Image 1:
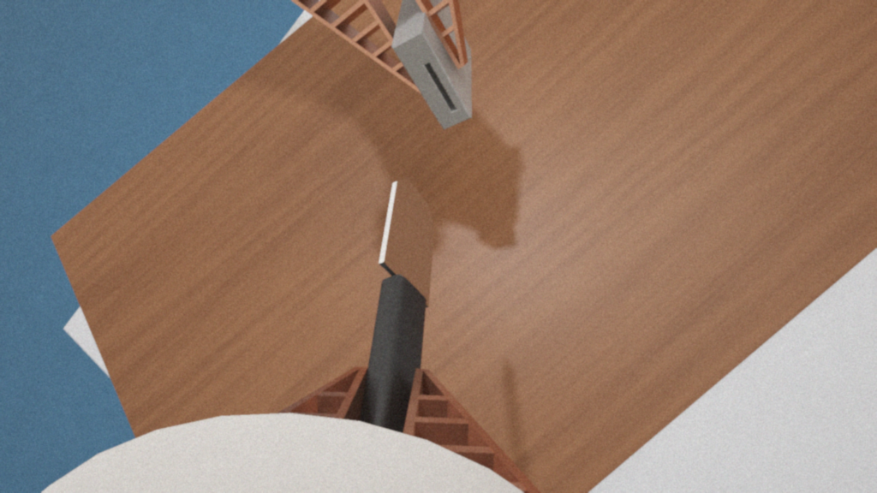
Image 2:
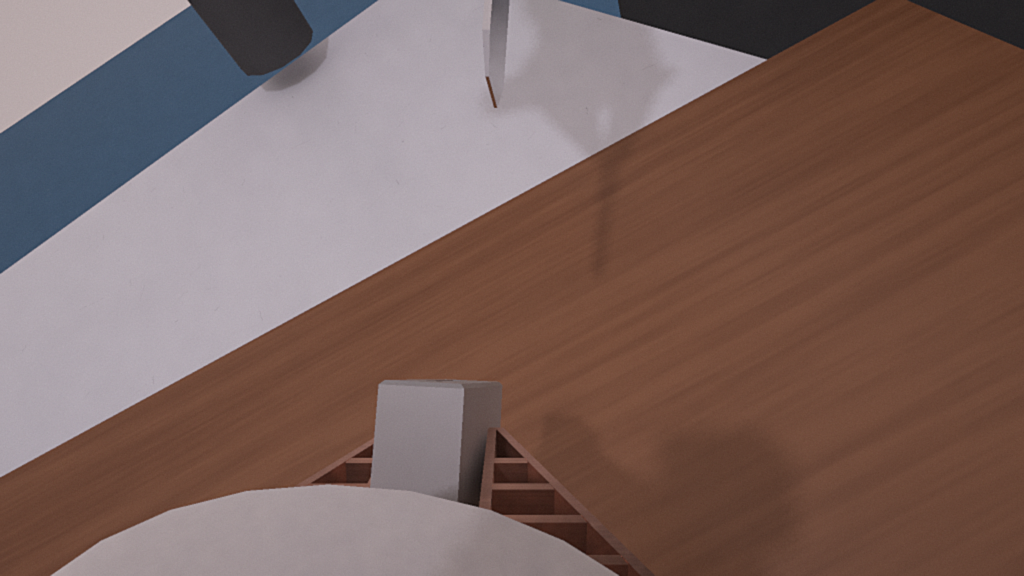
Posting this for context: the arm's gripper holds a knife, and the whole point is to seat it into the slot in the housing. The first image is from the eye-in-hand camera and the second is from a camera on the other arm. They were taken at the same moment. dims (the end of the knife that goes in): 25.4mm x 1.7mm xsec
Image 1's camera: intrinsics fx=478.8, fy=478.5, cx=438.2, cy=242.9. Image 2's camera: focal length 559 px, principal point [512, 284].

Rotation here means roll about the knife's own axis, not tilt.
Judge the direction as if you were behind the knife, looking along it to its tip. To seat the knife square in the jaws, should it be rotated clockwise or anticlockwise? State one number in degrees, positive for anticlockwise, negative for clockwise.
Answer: -30
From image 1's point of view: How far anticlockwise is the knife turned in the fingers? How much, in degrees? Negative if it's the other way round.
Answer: 30
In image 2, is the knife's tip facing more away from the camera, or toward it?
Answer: Toward
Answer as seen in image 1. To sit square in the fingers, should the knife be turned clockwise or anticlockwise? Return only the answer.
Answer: Clockwise
